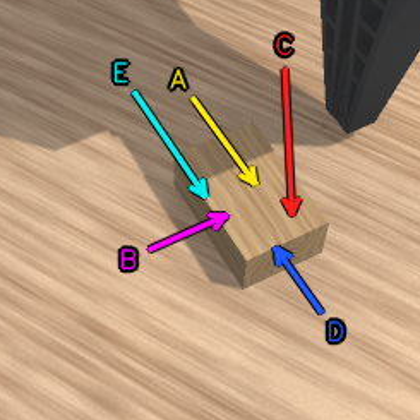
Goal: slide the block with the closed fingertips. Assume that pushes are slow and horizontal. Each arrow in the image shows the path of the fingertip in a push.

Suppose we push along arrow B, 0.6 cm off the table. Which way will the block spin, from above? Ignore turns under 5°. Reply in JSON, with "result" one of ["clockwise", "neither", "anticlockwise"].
{"result": "neither"}
